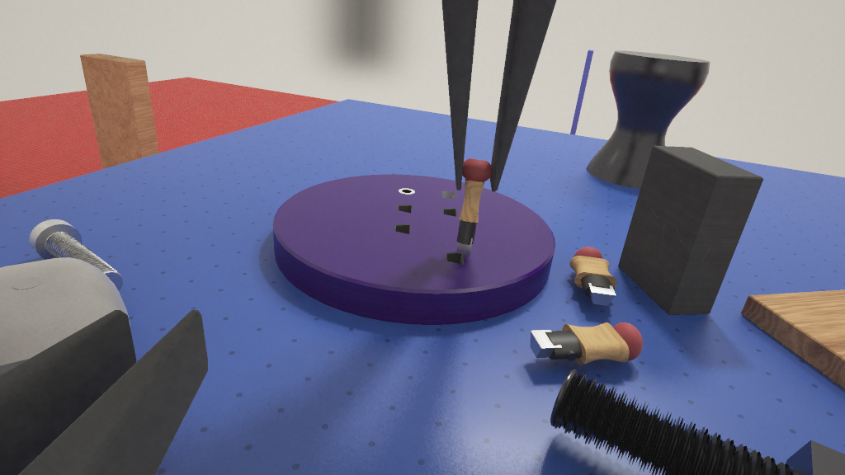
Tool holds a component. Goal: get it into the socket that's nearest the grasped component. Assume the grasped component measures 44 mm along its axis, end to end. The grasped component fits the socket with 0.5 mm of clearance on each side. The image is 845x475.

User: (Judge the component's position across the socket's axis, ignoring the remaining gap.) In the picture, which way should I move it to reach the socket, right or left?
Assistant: left

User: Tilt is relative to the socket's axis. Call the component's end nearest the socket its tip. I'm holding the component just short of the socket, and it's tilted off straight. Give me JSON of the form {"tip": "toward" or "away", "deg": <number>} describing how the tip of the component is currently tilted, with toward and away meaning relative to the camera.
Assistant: {"tip": "toward", "deg": 15}

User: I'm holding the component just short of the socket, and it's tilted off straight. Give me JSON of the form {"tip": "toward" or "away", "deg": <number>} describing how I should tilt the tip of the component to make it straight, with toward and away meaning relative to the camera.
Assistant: {"tip": "away", "deg": 15}
